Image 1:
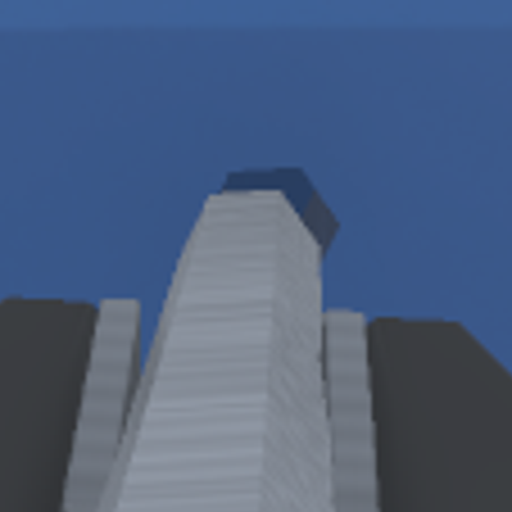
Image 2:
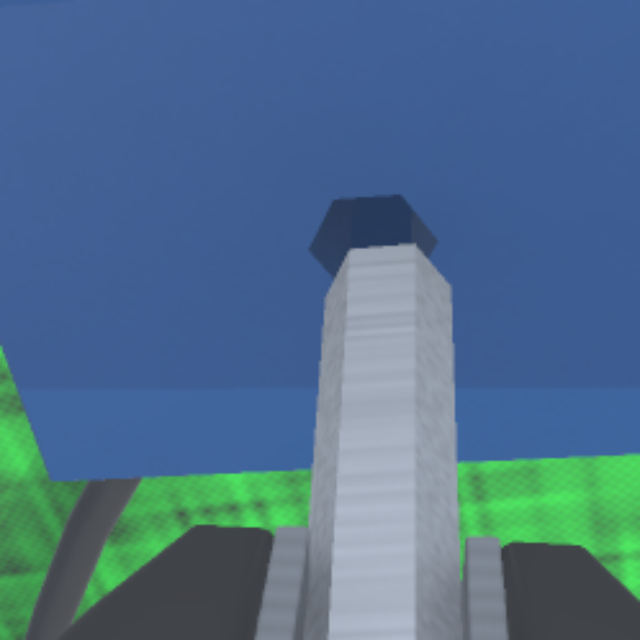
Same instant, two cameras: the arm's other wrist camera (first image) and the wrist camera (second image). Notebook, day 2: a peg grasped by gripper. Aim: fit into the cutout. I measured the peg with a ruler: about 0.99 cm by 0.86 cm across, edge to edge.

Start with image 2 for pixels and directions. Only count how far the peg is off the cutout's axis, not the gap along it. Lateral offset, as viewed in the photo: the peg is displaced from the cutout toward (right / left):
Right
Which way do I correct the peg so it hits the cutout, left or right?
left
